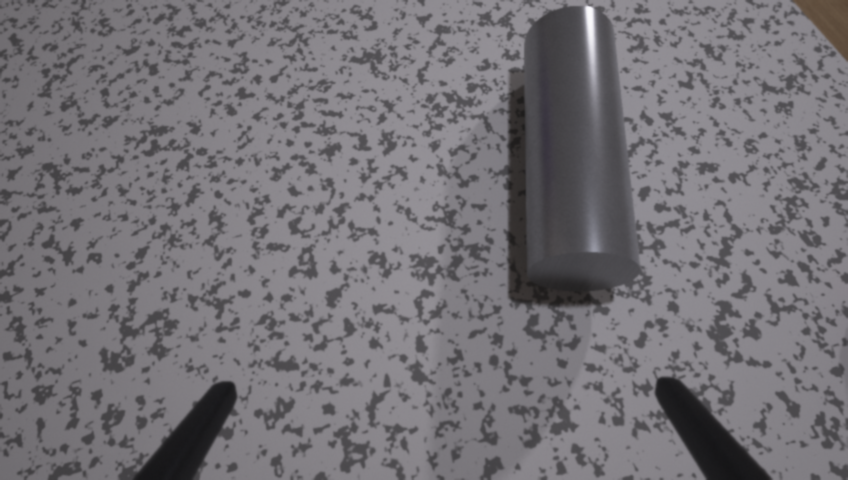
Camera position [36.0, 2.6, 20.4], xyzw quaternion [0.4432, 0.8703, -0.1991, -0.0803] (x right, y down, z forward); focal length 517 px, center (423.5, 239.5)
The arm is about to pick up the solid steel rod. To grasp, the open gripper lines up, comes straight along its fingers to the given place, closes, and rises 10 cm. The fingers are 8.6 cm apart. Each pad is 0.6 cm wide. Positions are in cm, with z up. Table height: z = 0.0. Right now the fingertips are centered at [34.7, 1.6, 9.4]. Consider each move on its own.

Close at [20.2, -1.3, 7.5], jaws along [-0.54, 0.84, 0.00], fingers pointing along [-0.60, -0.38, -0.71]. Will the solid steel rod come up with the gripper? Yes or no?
No

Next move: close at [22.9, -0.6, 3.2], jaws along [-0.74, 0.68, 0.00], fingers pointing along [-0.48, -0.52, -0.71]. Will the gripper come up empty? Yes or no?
Yes

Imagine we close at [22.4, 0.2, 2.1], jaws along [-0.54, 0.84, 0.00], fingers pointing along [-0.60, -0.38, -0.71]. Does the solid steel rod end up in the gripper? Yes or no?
Yes

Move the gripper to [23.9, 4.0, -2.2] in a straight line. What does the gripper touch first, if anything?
The table

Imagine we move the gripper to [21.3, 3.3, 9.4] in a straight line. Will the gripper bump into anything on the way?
No
